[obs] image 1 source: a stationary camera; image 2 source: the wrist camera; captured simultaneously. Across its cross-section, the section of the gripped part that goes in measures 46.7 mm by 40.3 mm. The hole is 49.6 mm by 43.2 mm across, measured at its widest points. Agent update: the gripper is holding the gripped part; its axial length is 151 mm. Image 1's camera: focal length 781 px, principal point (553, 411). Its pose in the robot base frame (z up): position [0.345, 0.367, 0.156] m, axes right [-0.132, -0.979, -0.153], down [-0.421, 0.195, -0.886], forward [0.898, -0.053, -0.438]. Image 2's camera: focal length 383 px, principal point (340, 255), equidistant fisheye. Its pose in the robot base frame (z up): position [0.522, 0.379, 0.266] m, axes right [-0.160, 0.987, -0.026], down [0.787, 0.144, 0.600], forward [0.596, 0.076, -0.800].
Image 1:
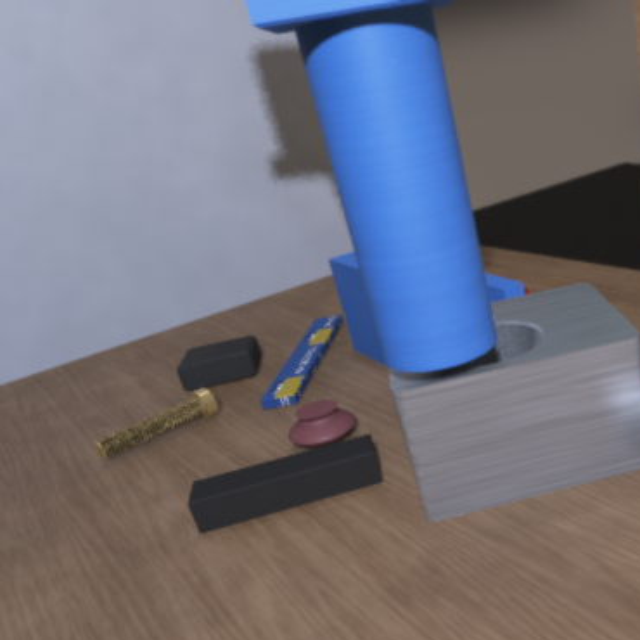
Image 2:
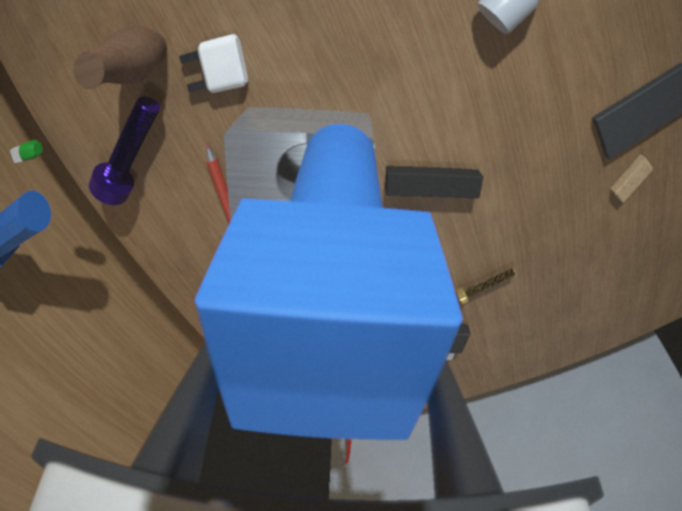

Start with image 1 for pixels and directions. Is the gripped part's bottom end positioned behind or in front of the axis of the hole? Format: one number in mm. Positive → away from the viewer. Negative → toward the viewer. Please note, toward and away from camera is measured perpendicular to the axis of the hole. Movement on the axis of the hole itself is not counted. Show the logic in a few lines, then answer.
Image 1: leading end at (440, 347), hole at (485, 342)
Image 2: leading end at (339, 157), hole at (310, 177)
Let g be the gap along the axis, d the offset away from image 1's camera, and s the offset to the right in image 1
s ≈ -16.2 mm
In image 1 it looks 1.3 mm out along the axis: 0.94 g + 0.34 d + 0.01 s = 1.3
In image 2 it looks -14.9 mm out along the axis: 0.44 g + 0.89 d + 0.11 s = -14.9
Solving: g = 8.4 mm, d = -18.9 mm
Answer: -18.9

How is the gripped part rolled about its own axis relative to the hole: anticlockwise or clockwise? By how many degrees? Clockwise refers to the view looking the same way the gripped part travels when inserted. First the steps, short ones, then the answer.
Across its leading end, its midline runs from (384, 360) to (496, 335)
Matched to the hole, that would run from (384, 360) to (496, 335)
So it's rolled about 0°
Answer: 0°

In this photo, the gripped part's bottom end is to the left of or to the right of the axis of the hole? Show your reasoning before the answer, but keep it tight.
Leading end at (440, 347), hole at (485, 342)
Gap along the axis ≈ 8.5 mm
Pushed straight in, it lands at (446, 369)
Its miss has a component of 44.2 px to the left
Scale that way ≈ 2.74 px/mm
Offset = 44.2 / 2.74 = 16.1 mm
Answer: Left
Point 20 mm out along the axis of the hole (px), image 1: (475, 292)
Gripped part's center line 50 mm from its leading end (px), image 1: (407, 204)
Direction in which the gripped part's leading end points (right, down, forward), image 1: [0.15, 0.89, 0.44]
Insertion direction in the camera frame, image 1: [0.15, 0.89, 0.44]
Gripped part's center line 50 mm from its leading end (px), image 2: (336, 198)
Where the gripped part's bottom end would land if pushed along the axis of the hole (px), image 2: (340, 151)
